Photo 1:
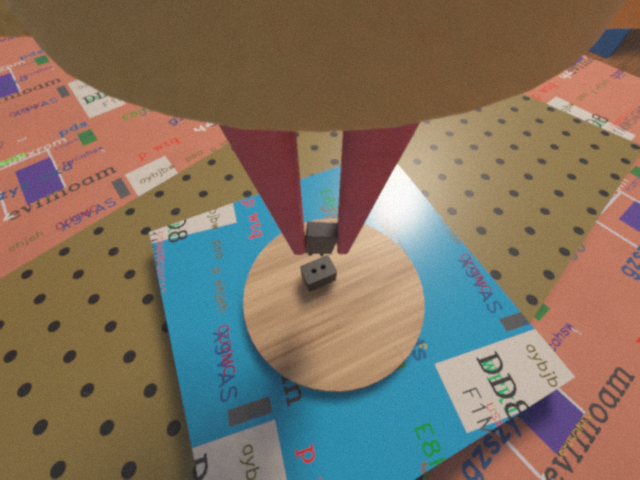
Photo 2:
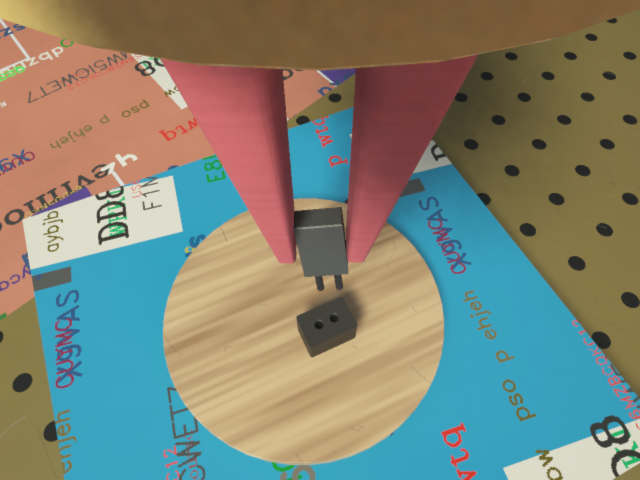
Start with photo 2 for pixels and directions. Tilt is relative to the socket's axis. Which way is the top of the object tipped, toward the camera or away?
away

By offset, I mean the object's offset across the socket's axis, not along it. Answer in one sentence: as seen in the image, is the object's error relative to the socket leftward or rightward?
Its error is rightward.

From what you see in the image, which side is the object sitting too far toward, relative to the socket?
The right

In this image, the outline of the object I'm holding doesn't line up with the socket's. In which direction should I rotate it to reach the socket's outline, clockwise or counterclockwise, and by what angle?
Counterclockwise, 24.4°.

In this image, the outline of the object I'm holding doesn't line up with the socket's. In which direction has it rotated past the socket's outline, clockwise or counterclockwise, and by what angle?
Clockwise, 24.4°.

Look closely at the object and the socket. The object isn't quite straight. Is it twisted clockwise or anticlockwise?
clockwise

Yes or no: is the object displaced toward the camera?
No

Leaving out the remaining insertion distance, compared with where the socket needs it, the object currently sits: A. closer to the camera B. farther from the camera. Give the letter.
B

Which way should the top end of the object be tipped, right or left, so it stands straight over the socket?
It should be tipped right.

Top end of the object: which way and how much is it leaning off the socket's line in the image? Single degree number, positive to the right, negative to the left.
-6.5°

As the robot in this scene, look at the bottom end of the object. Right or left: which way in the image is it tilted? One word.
right
